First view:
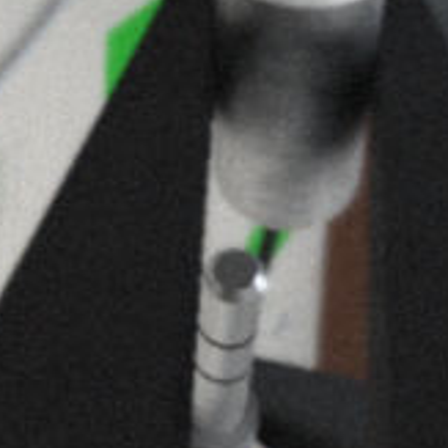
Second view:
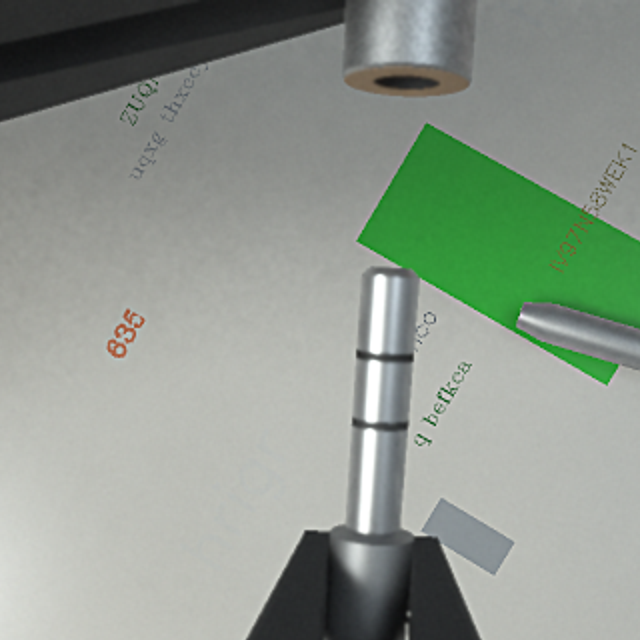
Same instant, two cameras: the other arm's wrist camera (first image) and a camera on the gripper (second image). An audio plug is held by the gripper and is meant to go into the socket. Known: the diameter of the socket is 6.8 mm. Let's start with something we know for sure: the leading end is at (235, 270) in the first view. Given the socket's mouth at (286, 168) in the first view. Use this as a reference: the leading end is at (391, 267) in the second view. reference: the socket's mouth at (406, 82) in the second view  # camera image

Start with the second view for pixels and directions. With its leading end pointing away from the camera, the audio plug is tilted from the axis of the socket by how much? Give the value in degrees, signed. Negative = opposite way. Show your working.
Leading end at (391, 267)
30 mm back along its center line: (372, 534)
If it were straight, that would be at (376, 537)
The difference has a component of 3.1 px further from the camera
At about 1.87 px/mm, that's 3.1 / 1.87 = 1.7 mm
Its rear end leans asin(1.7 / 30) = 3° that way, so its leading end points nearer to the camera
=> -3
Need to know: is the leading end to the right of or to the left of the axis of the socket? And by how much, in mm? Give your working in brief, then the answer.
Leading end at (391, 267), socket at (406, 82)
Gap along the axis ≈ 18.3 mm
Pushed straight in, it lands at (401, 91)
Its miss has a component of 4.9 px to the left
Scale that way ≈ 9.66 px/mm
Offset = 4.9 / 9.66 = 0.5 mm
=> left, 0.5 mm
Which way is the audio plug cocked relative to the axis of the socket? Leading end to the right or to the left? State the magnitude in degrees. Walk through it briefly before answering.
Leading end at (391, 267)
30 mm back along its center line: (372, 534)
If it were straight, that would be at (376, 537)
The difference has a component of 4.2 px to the left
At about 8.8 px/mm, that's 4.2 / 8.8 = 0.5 mm
Its rear end leans asin(0.5 / 30) = 1° that way, so its leading end points to the right
=> right, 1°
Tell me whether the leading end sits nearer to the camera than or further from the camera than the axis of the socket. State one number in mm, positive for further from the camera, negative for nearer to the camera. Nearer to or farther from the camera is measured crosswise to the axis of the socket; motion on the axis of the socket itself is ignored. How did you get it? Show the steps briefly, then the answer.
The second view: leading end at (391, 267), socket at (406, 82)
The first view: leading end at (235, 270), socket at (286, 168)
Let g be the gap along the axis, d the offset away from the second view's camera, and s the offset to the right in the second view
s ≈ -0.5 mm
In the second view it looks 18.8 mm out along the axis: 0.98 g + 0.22 d = 18.8
In the first view it looks -4.3 mm across the axis (right is positive): -0.98 d + 0.18 s = -4.3
Solving: g = 18.2 mm, d = 4.3 mm
=> 4.3
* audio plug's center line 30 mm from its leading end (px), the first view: (216, 410)
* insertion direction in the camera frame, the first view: [0.04, -0.72, -0.69]
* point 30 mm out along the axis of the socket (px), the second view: (389, 378)
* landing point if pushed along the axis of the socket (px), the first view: (239, 162)
